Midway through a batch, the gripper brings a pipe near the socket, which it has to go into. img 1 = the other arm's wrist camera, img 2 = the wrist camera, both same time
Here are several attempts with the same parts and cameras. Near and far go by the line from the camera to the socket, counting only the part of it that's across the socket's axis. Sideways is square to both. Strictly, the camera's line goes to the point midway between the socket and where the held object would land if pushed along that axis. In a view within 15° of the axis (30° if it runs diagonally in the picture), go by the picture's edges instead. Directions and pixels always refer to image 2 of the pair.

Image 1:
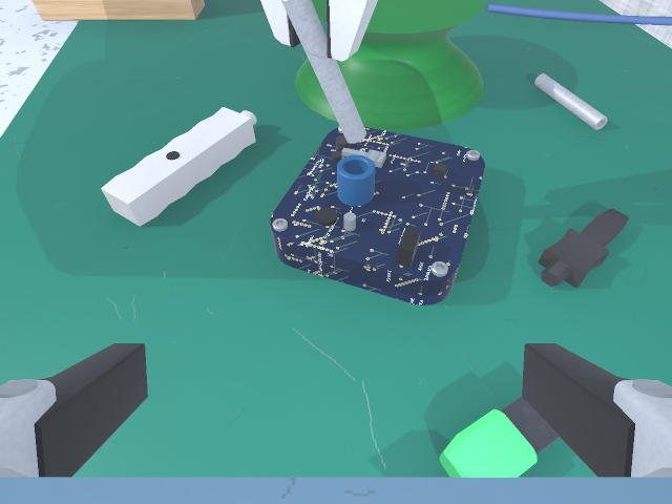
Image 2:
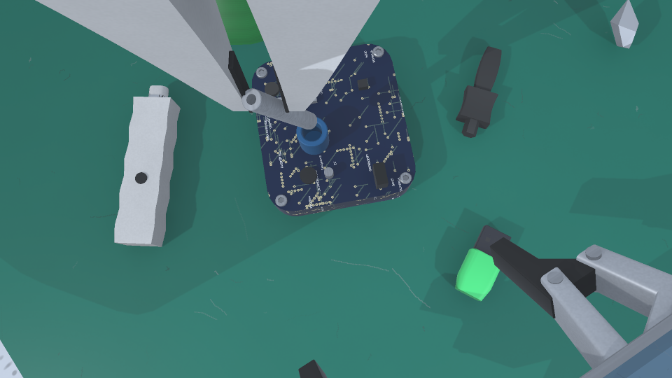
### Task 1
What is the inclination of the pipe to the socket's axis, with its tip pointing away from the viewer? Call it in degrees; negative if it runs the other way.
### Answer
+7

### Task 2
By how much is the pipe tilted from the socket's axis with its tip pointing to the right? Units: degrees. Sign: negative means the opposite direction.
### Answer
+20
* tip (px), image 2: [309, 121]
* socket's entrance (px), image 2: [311, 131]
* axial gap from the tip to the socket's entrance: 11.8 mm

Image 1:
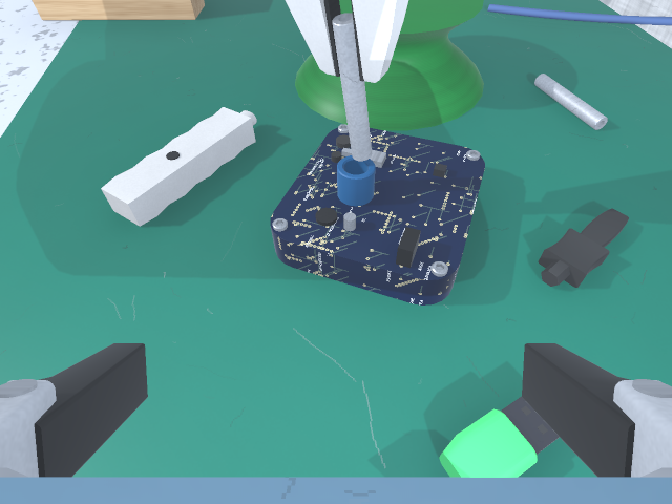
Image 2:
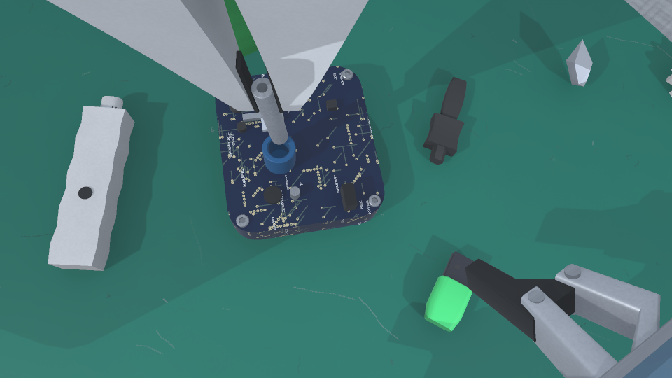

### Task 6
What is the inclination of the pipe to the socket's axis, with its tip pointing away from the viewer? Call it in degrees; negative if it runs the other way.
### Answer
+6

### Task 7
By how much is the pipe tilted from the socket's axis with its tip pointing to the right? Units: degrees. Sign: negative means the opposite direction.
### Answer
+5
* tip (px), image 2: [279, 136]
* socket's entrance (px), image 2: [279, 147]
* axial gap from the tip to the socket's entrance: 2.4 mm

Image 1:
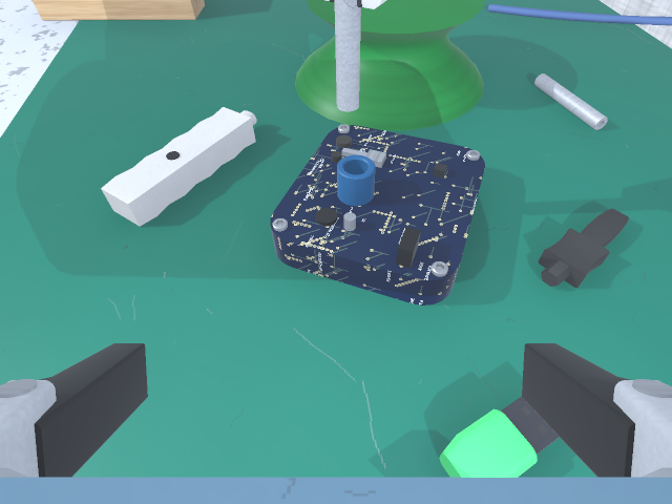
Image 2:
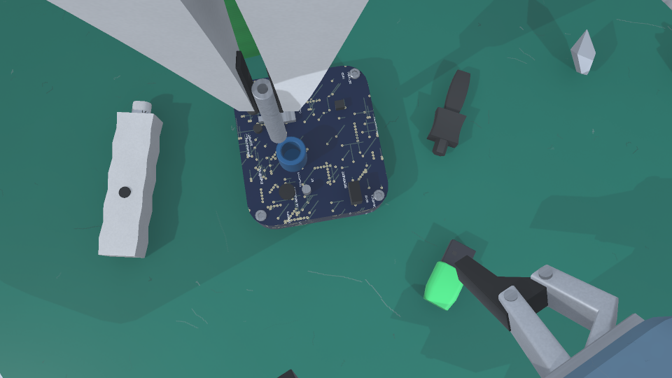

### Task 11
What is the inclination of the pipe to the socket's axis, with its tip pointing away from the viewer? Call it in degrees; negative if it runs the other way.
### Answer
0

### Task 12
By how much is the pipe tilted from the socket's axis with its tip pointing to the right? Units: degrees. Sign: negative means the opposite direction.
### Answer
0
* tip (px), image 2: [278, 135]
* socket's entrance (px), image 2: [290, 150]
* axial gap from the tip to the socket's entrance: 21.6 mm

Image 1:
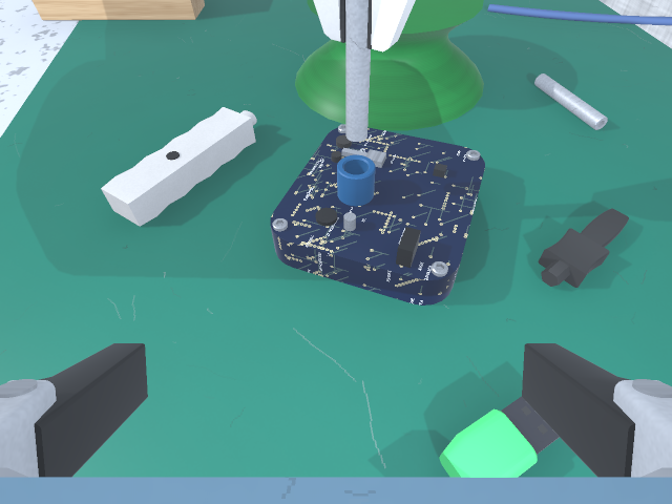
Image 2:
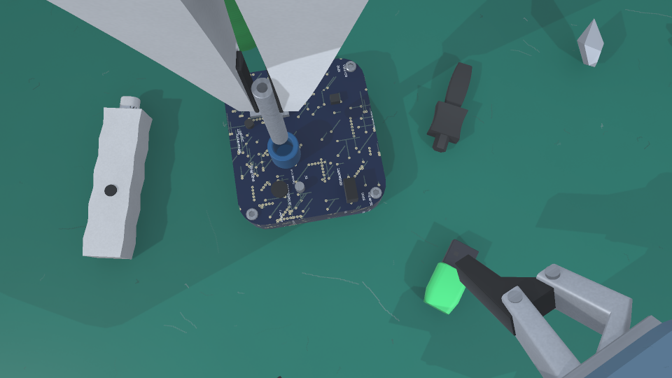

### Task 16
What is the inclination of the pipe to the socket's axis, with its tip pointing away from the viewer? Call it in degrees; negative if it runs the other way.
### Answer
0

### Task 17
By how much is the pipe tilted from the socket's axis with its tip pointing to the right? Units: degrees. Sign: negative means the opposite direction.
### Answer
0
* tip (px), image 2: [279, 136]
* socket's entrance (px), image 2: [282, 145]
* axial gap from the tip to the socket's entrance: 12.0 mm
